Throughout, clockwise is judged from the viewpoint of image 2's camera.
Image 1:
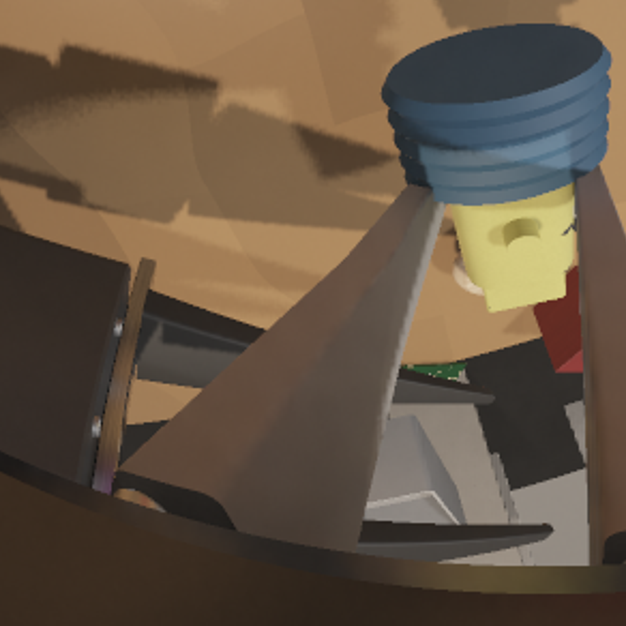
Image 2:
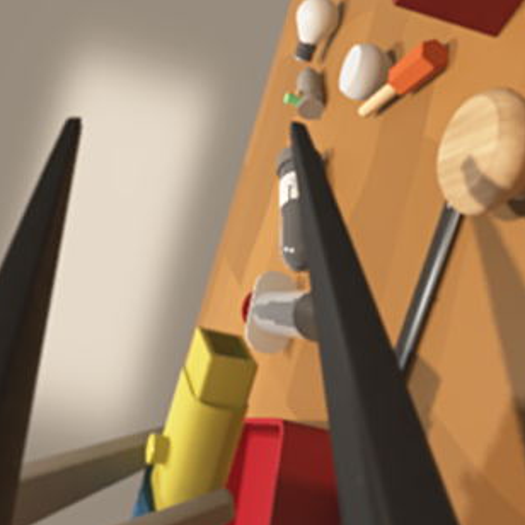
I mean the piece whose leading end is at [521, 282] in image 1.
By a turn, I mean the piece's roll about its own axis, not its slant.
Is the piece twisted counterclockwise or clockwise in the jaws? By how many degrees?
13.3° clockwise

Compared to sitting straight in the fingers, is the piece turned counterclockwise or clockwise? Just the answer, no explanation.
Clockwise

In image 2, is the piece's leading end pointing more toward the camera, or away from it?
Toward
